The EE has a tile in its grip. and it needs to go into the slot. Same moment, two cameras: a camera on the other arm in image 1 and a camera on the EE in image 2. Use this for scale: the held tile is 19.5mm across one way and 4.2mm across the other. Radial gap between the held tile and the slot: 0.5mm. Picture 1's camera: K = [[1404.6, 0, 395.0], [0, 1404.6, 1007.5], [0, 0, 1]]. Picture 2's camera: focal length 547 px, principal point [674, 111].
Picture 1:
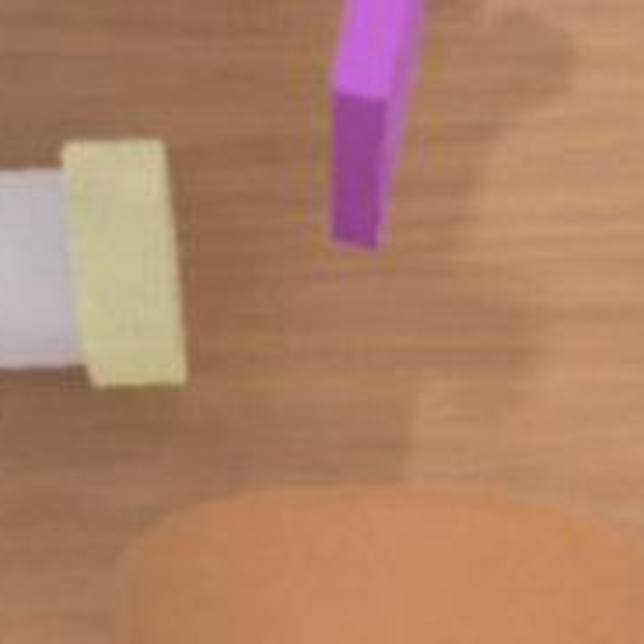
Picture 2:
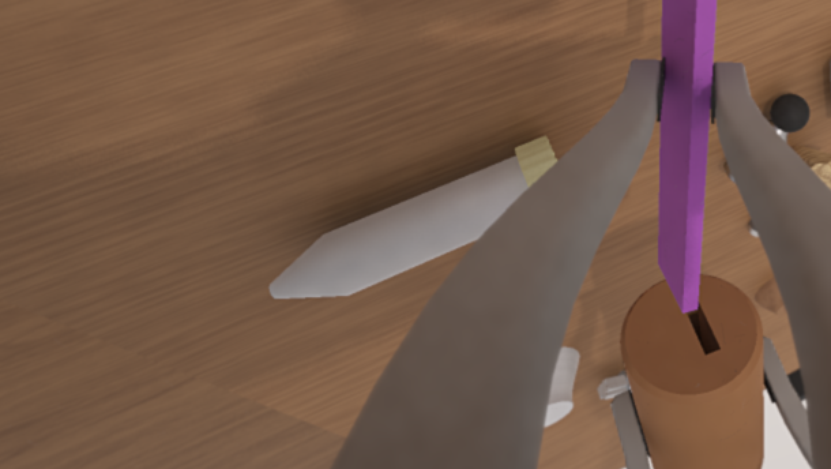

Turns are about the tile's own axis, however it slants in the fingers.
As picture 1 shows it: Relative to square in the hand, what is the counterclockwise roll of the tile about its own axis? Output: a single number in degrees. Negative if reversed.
-23

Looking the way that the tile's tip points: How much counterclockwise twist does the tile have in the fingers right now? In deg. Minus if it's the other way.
23

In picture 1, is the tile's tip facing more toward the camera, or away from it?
Toward

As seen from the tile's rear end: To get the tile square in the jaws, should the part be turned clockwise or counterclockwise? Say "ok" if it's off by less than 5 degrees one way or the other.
Clockwise

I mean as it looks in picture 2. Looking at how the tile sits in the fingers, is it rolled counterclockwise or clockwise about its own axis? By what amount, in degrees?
Counterclockwise, 23 degrees
